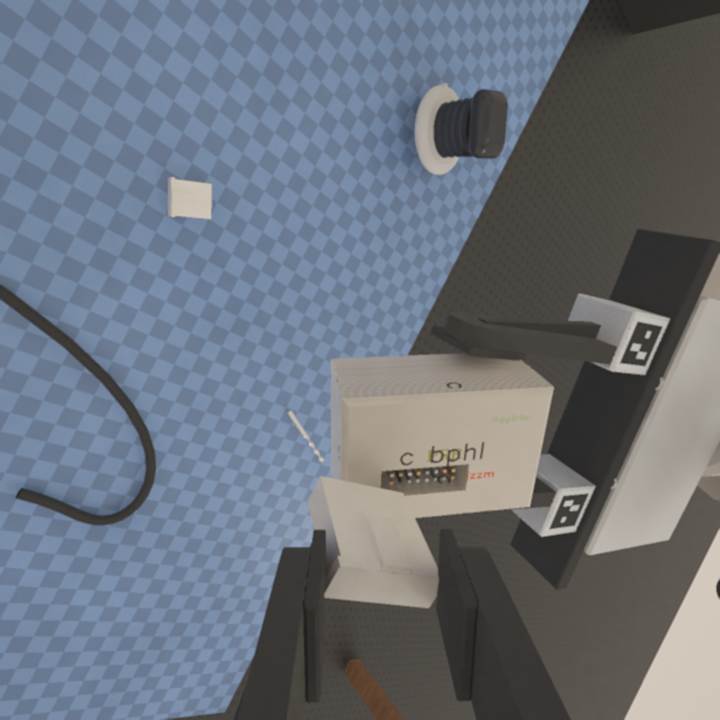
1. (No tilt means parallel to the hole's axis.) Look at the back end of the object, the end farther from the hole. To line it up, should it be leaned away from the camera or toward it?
Toward it
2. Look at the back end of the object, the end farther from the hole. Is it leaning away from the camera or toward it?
Away
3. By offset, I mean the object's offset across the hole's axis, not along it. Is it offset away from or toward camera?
Toward
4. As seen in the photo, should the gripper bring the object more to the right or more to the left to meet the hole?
It should bring it more to the right.
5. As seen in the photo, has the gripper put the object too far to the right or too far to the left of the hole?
It has put it too far to the left.
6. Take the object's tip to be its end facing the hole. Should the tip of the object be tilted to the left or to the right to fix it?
The tip should be tilted to the right.
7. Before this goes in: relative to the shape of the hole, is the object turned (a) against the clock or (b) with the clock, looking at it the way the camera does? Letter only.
b
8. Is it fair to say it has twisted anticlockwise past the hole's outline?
No
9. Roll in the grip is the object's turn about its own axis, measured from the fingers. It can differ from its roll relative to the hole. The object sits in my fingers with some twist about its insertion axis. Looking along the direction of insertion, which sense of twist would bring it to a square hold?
Counterclockwise
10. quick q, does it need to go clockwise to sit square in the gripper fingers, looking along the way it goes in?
no
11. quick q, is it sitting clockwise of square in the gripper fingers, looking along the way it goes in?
yes
